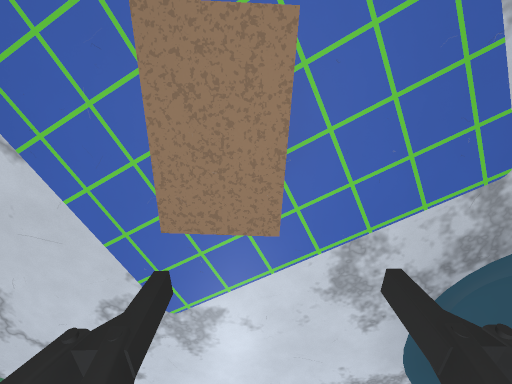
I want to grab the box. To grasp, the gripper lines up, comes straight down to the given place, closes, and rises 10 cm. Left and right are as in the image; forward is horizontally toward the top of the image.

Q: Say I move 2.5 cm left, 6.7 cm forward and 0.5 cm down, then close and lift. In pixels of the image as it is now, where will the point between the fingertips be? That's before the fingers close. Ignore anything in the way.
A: [221, 142]

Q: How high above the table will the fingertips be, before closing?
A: 5.6 cm

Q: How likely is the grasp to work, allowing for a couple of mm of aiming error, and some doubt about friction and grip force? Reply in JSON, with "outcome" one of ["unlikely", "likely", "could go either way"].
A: {"outcome": "likely"}
